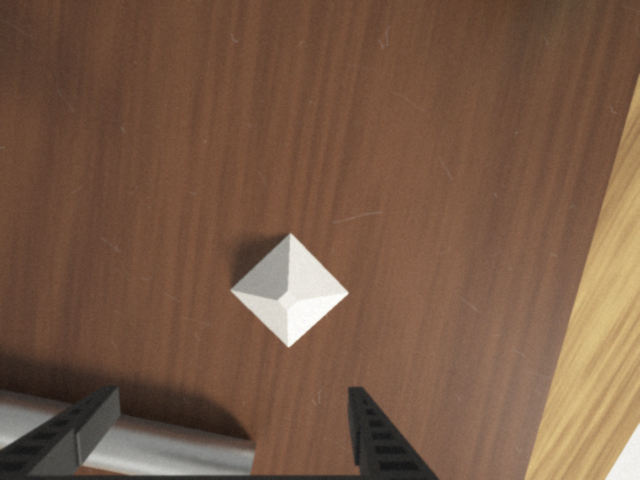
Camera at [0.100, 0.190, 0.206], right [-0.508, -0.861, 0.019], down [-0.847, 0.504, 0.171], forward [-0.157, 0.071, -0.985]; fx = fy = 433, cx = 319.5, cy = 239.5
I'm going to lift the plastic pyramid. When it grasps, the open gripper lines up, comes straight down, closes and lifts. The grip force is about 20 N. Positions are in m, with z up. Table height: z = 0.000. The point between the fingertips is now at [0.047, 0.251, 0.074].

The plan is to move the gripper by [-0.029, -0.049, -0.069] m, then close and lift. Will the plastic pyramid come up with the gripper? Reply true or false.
false
